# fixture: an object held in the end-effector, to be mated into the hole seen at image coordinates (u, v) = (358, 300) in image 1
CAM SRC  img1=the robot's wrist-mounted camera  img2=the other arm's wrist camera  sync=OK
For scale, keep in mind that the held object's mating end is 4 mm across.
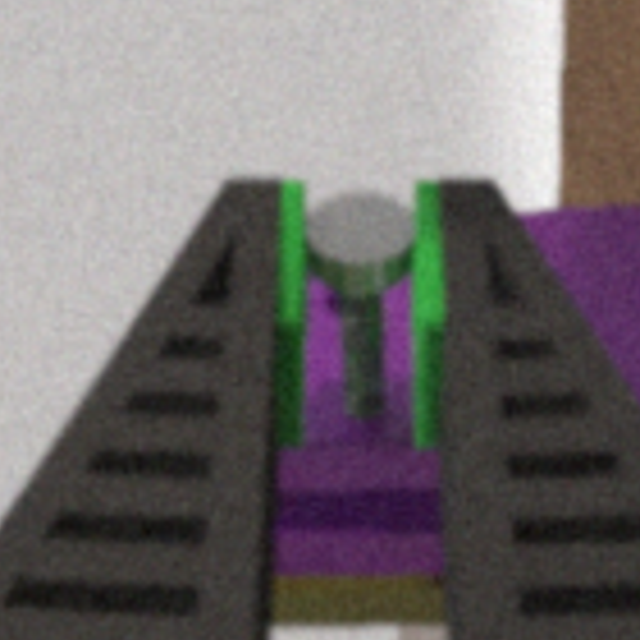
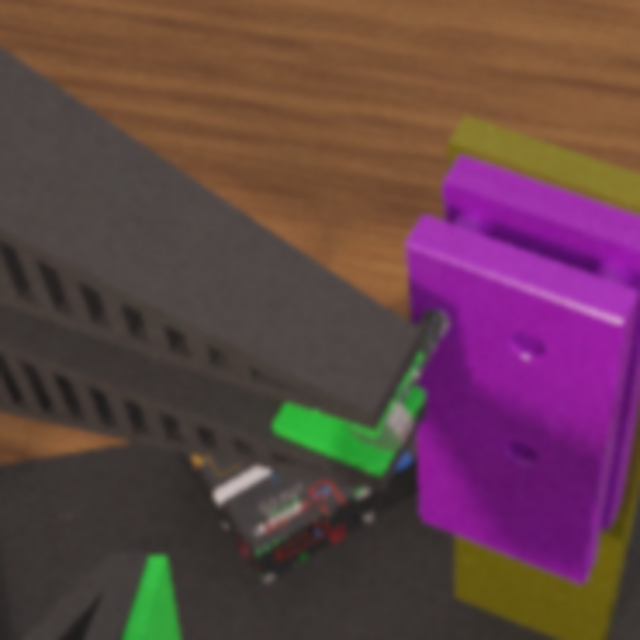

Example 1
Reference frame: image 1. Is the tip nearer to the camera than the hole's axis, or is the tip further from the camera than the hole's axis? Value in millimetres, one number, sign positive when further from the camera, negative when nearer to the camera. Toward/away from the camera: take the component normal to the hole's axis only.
-14
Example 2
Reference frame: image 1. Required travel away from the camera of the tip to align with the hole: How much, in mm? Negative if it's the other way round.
+14
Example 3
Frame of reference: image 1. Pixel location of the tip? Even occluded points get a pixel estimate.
(365, 405)
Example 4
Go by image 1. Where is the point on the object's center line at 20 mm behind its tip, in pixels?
(361, 240)
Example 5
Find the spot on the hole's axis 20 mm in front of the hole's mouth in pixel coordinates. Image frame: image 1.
(353, 137)
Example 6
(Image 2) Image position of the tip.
(437, 316)
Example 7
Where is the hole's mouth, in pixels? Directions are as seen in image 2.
(527, 346)
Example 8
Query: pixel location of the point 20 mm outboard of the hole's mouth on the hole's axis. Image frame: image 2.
(470, 455)
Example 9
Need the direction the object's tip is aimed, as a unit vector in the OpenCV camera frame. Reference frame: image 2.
[0.41, -0.68, 0.61]
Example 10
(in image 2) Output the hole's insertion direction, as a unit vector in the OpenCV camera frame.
[0.41, -0.68, 0.61]
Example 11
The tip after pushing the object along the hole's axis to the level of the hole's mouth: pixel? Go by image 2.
(437, 315)
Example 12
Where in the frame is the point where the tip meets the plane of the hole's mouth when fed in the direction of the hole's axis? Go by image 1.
(365, 406)
